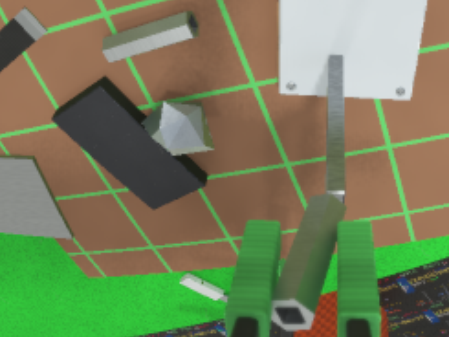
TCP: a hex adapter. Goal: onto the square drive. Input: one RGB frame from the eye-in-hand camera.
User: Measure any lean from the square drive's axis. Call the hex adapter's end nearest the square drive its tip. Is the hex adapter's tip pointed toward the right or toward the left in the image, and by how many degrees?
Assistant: Toward the right, 11°
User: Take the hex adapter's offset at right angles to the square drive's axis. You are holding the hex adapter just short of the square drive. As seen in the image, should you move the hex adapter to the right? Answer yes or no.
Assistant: Yes
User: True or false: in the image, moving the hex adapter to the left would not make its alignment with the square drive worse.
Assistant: False
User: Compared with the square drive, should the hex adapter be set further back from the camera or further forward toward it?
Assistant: Further back
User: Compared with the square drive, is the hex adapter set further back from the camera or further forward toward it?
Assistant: Further forward
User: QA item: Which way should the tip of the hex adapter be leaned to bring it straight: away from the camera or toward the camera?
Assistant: The tip should be leaned 10° toward the camera.
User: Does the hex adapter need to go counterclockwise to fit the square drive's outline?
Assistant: No
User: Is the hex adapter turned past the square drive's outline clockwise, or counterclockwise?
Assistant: counterclockwise
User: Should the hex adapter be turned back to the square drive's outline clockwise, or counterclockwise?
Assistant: clockwise
